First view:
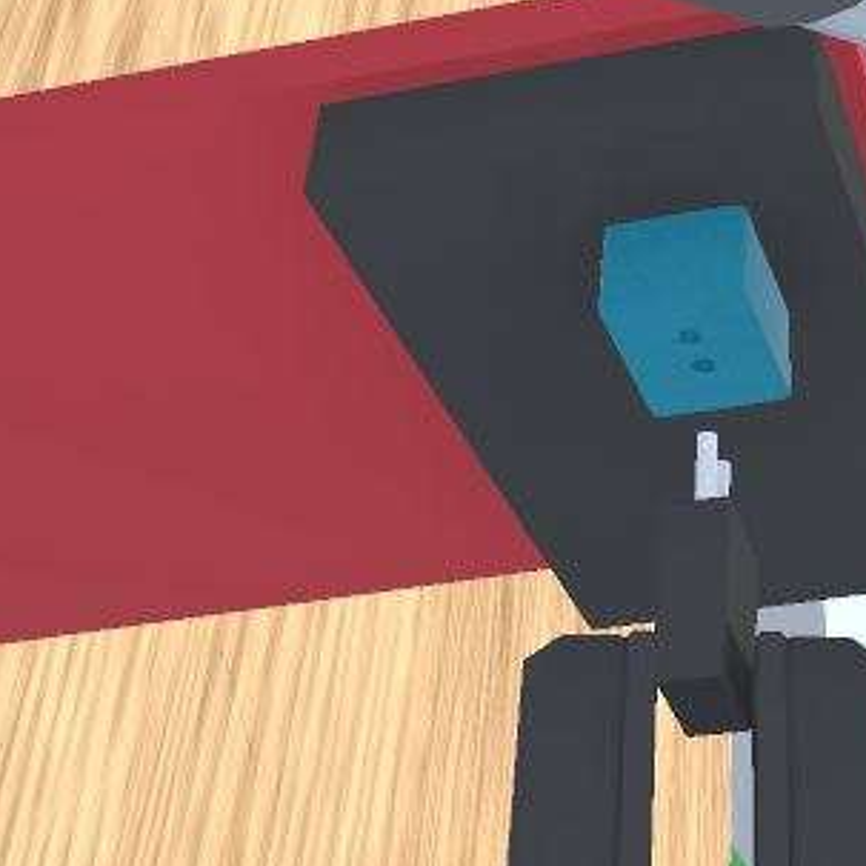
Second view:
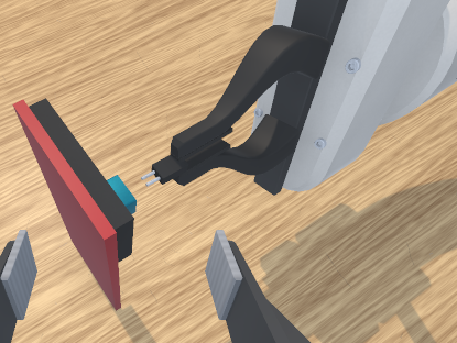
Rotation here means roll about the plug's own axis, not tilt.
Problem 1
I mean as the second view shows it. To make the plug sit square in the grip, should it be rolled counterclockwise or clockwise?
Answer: Counterclockwise
